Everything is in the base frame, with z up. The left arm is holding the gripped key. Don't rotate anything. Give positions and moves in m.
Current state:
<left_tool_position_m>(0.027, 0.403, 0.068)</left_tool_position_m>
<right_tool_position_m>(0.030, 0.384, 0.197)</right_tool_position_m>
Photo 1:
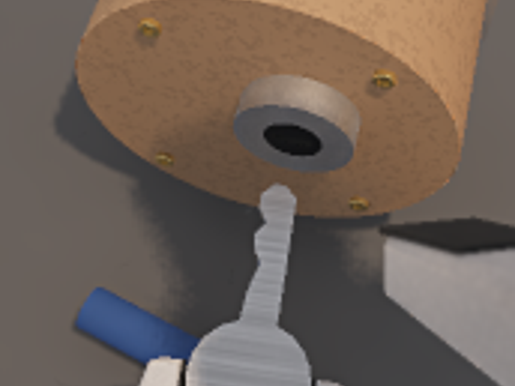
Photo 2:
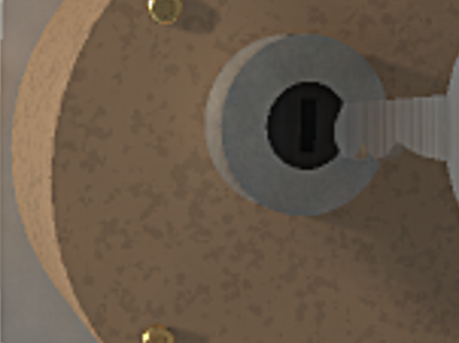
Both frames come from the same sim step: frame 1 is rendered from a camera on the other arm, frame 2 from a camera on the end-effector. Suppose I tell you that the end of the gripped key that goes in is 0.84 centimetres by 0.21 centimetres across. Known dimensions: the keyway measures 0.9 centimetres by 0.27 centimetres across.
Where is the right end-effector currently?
(0.030, 0.384, 0.197)
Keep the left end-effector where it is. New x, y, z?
(0.027, 0.403, 0.068)
